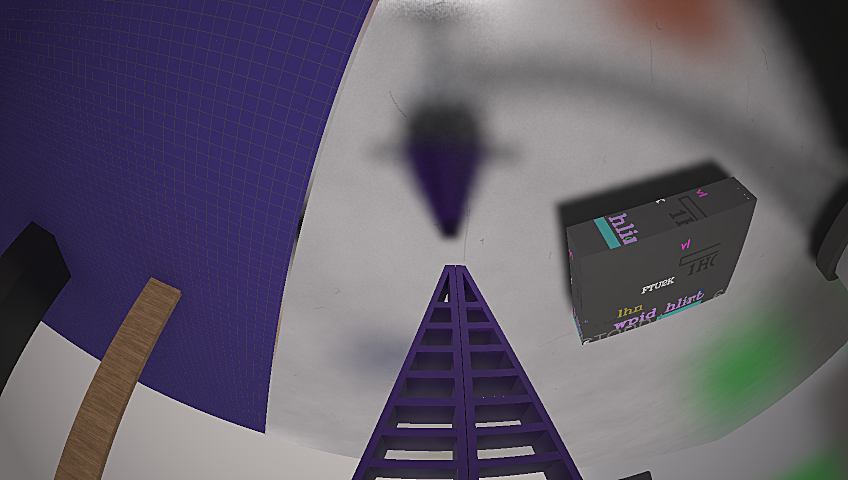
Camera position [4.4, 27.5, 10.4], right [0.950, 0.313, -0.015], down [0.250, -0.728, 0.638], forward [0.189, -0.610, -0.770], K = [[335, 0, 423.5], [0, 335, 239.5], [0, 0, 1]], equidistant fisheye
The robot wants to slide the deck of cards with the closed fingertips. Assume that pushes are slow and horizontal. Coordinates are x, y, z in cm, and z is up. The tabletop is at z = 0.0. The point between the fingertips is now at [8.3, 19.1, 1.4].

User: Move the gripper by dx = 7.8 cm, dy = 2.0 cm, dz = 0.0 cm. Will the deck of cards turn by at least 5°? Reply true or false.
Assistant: false

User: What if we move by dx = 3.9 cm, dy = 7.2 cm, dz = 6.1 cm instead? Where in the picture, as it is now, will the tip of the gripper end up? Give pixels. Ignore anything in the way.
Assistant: [760, 287]

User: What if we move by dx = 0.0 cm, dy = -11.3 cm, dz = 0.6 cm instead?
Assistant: [385, 399]

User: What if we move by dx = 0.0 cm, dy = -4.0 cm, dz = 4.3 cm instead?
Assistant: [419, 418]

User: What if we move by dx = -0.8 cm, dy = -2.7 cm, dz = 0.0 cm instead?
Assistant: [412, 312]

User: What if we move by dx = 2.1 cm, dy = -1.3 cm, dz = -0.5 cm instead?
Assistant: [487, 297]
